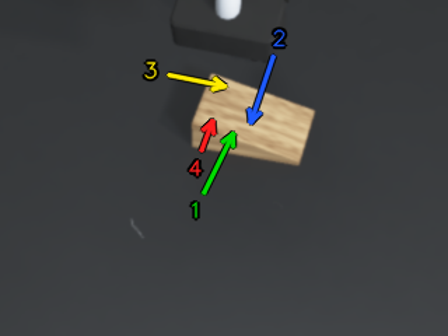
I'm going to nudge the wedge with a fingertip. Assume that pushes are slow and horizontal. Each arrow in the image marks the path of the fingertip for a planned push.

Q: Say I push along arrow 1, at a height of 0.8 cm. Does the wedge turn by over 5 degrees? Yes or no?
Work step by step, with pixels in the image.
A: The push goes from (203, 193) to (233, 134).
In the image, it goes mostly up.
The center of mass is at (241, 120).
The push's line passes through the center of mass.
Pushing up, through the center of mass, slides it with almost no turn.
Answer: No
